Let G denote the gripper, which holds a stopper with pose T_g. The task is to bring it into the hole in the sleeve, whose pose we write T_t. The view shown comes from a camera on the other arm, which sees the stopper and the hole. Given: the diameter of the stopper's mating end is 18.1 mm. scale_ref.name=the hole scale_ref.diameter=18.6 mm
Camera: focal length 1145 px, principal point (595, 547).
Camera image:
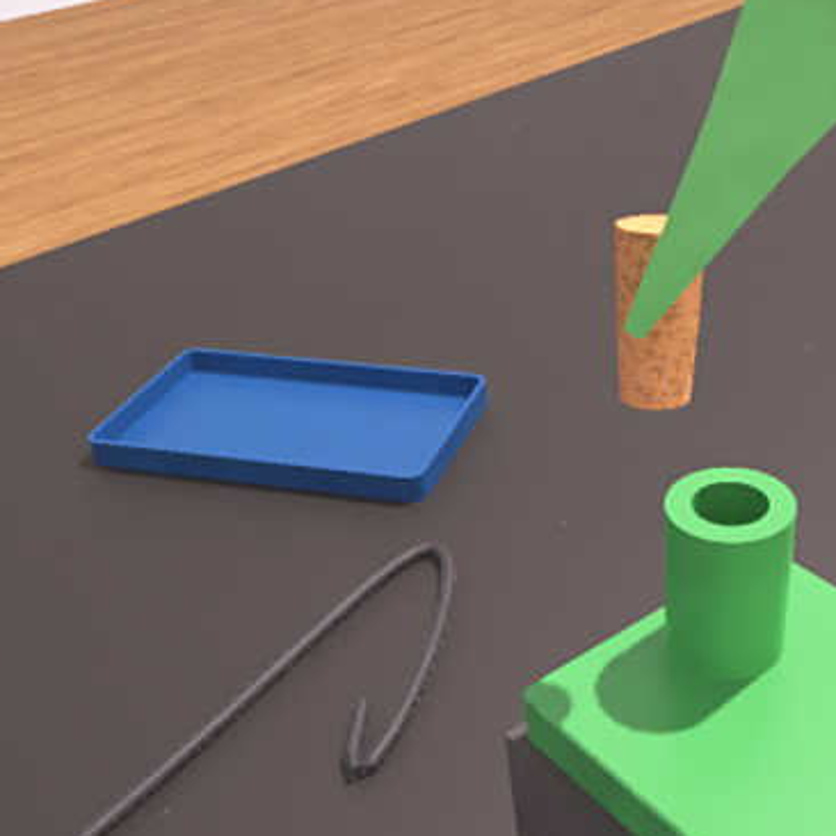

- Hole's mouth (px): (730, 503)
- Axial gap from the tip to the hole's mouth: 0.0263 m
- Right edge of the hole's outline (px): (769, 503)
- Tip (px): (654, 397)
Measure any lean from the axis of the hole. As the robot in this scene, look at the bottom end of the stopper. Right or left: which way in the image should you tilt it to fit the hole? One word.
right
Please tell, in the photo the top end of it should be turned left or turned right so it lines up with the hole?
left
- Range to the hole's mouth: 27.2 cm
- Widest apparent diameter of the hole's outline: 79 px
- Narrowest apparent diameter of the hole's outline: 45 px
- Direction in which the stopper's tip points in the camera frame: [-0.01, 0.89, 0.45]
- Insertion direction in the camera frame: [0.04, 0.80, 0.60]
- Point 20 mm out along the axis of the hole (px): (733, 430)
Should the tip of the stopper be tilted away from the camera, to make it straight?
Yes
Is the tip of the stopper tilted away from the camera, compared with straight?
No
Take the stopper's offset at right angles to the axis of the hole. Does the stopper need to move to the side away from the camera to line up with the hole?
No
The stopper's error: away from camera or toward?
Away from the camera.
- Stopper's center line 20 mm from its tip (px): (658, 310)
